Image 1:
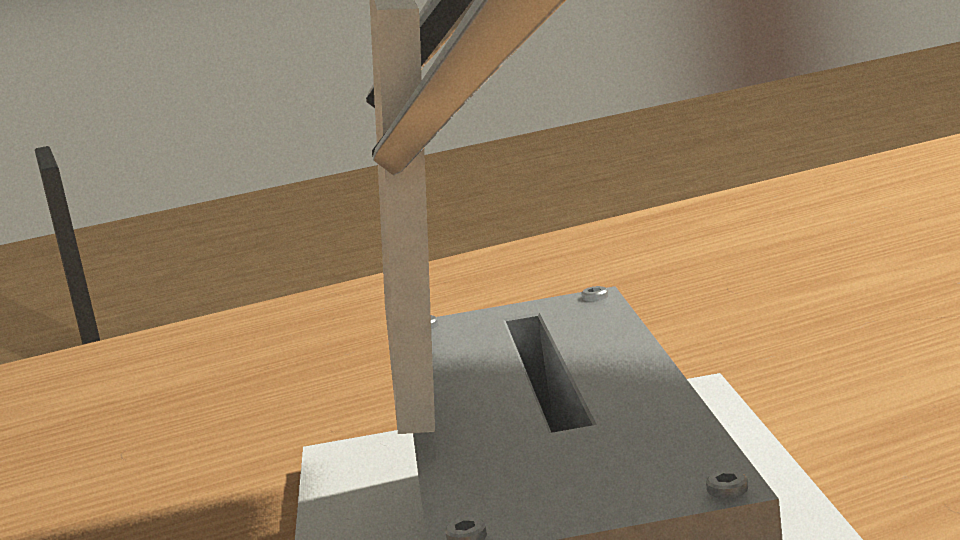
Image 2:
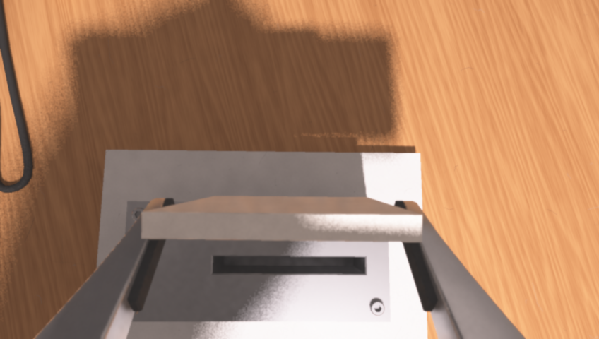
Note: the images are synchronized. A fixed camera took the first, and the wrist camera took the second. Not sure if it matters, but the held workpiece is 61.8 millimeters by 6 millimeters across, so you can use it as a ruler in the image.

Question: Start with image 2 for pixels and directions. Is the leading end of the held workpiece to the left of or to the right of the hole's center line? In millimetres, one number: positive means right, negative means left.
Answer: 0.6

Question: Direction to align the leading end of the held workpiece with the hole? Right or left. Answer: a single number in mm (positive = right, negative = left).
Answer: -0.6

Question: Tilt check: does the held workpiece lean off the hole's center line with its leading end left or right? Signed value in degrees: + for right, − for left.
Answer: 3

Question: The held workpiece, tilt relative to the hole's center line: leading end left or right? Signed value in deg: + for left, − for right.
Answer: -3

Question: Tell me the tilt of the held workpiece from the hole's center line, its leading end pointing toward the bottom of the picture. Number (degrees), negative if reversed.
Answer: -7

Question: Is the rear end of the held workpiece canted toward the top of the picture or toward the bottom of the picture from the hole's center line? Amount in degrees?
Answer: Down, 7 degrees

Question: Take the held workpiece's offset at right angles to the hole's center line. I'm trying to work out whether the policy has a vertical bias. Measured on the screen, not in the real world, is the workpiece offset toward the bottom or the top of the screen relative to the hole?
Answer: Top

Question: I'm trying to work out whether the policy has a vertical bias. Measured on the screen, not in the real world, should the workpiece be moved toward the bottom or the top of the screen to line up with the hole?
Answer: Bottom
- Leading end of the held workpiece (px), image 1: (406, 361)
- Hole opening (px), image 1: (543, 364)
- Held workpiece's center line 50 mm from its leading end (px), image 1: (394, 89)
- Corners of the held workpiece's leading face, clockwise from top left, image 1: (384, 307), (414, 305), (435, 432), (397, 434)
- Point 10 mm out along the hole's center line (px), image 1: (536, 313)
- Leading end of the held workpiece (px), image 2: (291, 203)
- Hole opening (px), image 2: (289, 265)
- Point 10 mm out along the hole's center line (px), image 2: (289, 268)
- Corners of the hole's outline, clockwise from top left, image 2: (212, 256), (365, 257), (365, 274), (212, 273)
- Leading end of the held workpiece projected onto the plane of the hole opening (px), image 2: (290, 204)
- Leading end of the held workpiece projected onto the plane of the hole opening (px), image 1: (411, 387)

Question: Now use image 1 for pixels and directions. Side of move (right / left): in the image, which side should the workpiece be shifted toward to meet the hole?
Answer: Right

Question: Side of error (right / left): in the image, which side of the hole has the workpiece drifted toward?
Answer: Left
